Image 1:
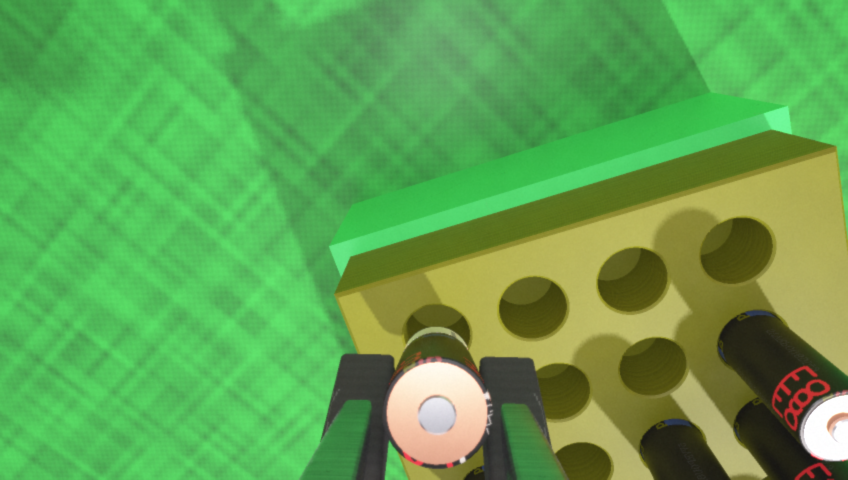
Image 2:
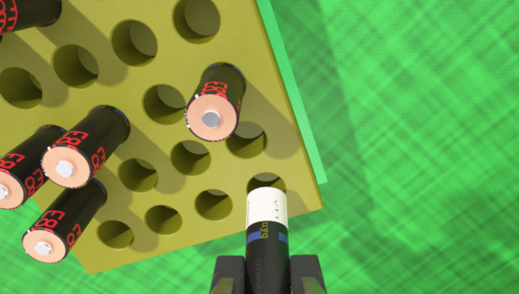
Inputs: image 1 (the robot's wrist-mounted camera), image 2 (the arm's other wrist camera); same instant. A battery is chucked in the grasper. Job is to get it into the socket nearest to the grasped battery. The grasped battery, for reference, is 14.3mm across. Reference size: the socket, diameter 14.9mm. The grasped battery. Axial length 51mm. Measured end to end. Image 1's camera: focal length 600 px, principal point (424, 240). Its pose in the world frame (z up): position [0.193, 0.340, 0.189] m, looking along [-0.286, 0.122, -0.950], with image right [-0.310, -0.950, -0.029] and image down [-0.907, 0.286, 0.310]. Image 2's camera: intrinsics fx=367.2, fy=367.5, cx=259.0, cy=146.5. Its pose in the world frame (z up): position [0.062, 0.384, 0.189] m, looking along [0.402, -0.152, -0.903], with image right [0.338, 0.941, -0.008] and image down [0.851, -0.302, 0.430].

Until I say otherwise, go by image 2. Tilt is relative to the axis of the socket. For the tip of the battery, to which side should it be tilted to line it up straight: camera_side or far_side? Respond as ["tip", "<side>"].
["tip", "far_side"]
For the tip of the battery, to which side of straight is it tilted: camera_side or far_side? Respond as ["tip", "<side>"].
["tip", "camera_side"]
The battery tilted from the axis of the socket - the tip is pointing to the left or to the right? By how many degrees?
0°
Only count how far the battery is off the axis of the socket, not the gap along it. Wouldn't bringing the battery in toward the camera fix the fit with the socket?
No
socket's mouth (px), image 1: (437, 335)
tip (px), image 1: (436, 360)
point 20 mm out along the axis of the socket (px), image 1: (436, 384)
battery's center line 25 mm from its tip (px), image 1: (436, 380)
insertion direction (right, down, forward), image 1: [0.03, -0.31, 0.95]
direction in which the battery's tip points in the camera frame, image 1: [0.02, 0.07, 1.00]
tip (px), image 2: (266, 198)
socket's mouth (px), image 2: (266, 190)
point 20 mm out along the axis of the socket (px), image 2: (266, 221)
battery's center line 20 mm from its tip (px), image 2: (267, 248)
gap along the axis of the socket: 8 mm
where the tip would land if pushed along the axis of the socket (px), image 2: (266, 186)
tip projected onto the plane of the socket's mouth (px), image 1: (436, 342)
